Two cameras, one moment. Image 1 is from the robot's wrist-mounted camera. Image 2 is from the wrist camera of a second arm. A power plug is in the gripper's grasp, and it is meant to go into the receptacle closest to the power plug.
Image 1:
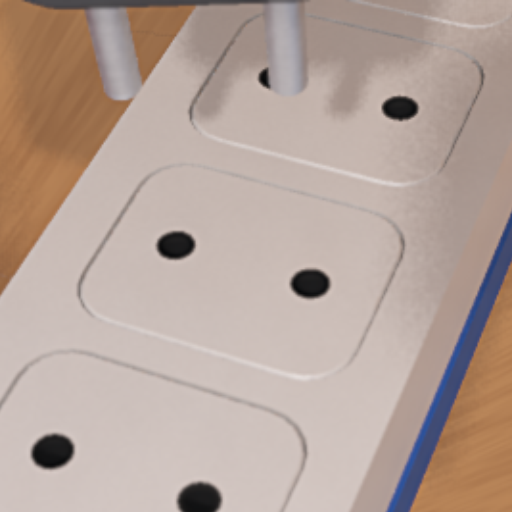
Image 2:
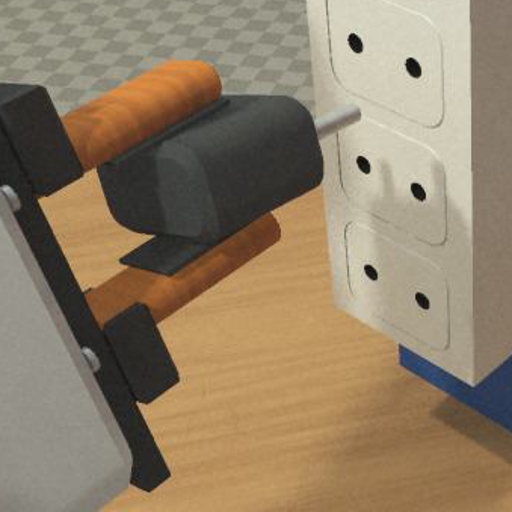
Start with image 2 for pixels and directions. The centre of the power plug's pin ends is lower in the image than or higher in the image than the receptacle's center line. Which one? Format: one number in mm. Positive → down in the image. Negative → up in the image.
5
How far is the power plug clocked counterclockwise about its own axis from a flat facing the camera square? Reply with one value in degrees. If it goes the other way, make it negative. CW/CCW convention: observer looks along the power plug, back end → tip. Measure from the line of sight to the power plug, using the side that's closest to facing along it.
-17
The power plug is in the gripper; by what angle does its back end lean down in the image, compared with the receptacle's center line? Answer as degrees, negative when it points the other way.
-3
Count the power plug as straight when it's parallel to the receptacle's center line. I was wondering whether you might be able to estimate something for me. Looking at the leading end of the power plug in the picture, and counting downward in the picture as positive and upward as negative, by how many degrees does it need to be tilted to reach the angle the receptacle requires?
-3°
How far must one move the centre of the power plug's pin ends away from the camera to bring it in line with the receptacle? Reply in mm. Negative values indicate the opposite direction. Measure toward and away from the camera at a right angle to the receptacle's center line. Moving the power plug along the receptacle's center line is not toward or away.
2
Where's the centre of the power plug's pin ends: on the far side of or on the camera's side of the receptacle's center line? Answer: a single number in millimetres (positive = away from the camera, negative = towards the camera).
-2
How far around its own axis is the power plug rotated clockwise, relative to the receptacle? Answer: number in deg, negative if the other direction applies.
-19
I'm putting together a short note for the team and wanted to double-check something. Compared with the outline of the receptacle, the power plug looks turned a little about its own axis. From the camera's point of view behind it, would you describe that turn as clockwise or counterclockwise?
Counterclockwise
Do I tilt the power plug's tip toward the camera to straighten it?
Yes.
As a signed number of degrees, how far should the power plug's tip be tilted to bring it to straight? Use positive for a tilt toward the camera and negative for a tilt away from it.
+4°
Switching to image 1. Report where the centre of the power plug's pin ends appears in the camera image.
(205, 87)
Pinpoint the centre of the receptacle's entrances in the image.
(242, 264)
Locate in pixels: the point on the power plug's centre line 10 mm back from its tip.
(194, 11)
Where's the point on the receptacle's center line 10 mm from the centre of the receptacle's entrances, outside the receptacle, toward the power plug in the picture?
(238, 204)
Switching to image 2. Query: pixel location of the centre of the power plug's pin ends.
(326, 110)
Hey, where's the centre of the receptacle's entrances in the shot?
(383, 55)
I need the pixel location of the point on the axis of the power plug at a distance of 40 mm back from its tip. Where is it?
(185, 176)
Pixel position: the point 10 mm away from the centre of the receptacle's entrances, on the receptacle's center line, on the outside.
(354, 71)
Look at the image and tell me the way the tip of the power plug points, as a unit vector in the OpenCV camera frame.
[0.61, -0.35, 0.71]
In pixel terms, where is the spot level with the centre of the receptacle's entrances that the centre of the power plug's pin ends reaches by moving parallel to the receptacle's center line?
(398, 71)
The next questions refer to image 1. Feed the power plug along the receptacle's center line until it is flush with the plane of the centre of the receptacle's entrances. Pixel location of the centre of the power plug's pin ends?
(218, 241)
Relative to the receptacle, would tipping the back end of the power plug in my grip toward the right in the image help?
Yes
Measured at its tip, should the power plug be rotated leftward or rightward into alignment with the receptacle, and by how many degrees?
Leftward, 3°
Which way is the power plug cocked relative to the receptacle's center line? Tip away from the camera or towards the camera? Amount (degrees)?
Away, 4°
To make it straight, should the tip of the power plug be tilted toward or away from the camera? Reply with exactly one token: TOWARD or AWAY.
TOWARD
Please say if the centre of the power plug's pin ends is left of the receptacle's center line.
Yes
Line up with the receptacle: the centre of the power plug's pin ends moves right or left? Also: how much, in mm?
Right, 3 mm
